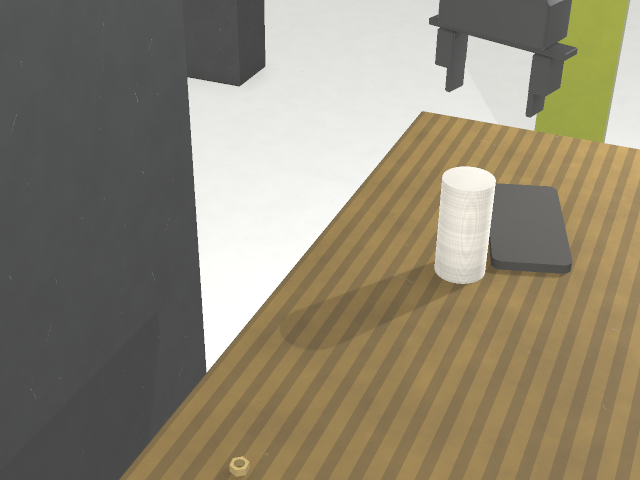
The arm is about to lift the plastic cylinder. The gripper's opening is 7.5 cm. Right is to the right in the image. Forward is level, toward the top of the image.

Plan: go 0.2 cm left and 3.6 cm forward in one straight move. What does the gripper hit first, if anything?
Nothing
